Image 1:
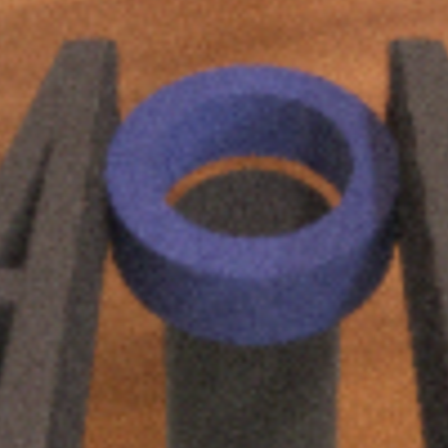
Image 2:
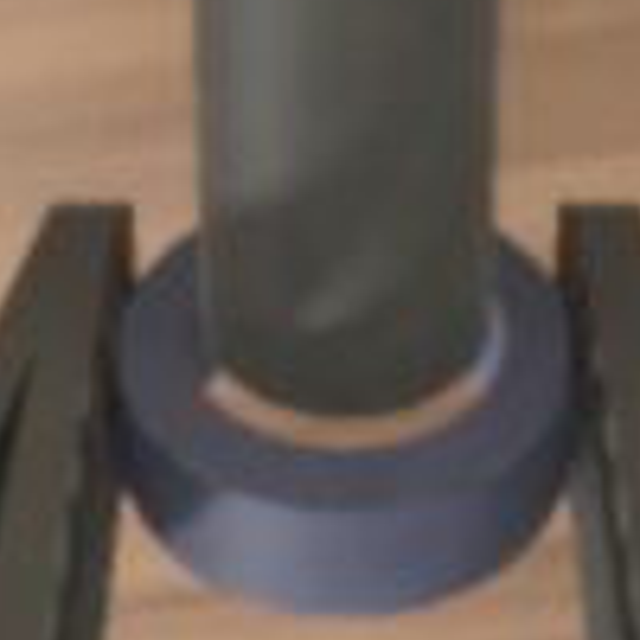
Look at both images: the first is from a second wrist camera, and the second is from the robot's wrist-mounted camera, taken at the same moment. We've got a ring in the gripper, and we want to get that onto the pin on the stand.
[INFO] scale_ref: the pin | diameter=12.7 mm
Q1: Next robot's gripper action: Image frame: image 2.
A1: It's lined up and straight, so guide it straight on.
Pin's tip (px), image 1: (252, 234)
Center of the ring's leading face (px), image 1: (252, 226)
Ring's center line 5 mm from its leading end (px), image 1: (252, 168)
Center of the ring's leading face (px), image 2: (345, 328)
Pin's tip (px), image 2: (346, 311)
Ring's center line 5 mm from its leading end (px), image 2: (345, 420)
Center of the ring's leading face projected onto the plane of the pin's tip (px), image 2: (345, 312)
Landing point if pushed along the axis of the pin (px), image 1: (252, 235)

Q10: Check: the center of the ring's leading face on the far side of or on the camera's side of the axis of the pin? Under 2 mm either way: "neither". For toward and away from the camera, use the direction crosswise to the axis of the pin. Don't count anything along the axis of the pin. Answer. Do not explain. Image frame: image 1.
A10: neither

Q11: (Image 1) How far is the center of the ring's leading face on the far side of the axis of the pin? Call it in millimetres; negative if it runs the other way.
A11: 0
